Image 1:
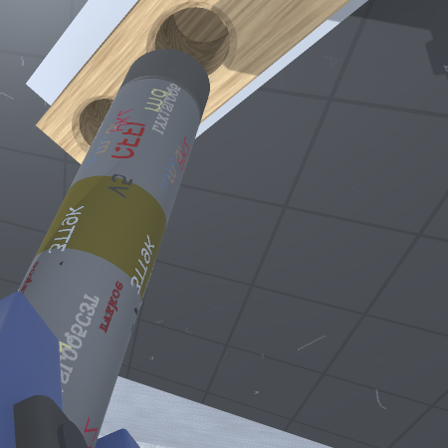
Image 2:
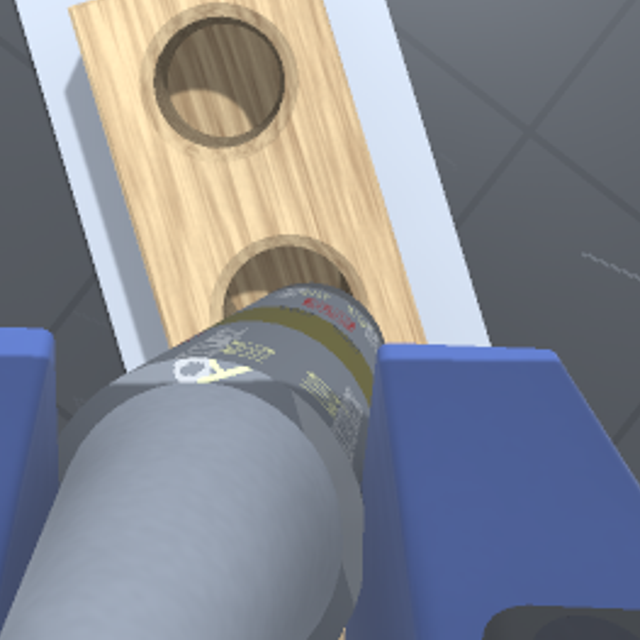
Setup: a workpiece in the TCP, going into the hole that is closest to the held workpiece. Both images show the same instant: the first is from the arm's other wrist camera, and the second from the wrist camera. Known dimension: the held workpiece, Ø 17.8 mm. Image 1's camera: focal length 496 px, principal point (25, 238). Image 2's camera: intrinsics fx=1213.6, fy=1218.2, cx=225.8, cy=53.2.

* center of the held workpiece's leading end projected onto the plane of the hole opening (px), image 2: (301, 315)
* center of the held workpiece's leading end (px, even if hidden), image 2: (310, 360)
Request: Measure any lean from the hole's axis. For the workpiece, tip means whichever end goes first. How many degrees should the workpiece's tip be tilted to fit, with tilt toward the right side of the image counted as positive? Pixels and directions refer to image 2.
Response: -7°
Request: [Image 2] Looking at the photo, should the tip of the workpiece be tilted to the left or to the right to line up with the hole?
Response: To the left.
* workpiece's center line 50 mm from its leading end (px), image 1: (93, 263)
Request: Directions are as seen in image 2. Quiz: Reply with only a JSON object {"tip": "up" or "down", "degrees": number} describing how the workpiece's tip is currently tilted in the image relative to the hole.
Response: {"tip": "down", "degrees": 7}
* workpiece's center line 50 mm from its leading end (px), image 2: (260, 436)
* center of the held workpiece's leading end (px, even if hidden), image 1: (167, 84)
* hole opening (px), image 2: (289, 314)
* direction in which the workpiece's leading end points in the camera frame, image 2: [0.14, 0.13, 0.98]
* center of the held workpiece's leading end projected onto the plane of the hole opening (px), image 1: (187, 42)
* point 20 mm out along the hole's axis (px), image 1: (175, 80)
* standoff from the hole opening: 25.8 mm
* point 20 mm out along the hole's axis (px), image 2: (294, 348)
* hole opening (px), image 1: (190, 48)
